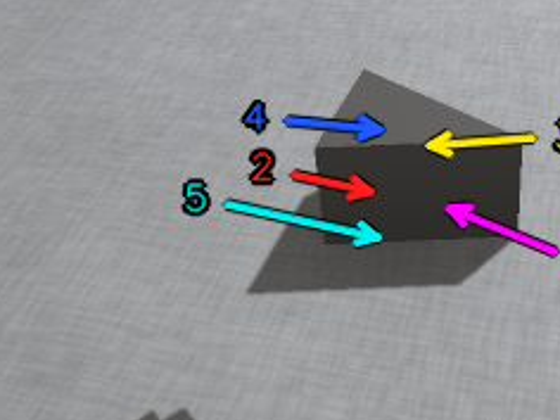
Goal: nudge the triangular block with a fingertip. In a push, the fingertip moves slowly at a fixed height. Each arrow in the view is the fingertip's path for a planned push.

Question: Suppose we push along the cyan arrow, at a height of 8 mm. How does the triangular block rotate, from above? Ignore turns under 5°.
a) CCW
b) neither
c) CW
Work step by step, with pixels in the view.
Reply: The push goes from [227, 204] to [377, 237].
In the view, it goes mostly right.
The center of mass is at [400, 166]. Projected to the push's height, it's at [402, 196].
The push's line passes below the center of mass.
Pushing right, below the center of mass, turns it counterclockwise.
Answer: a
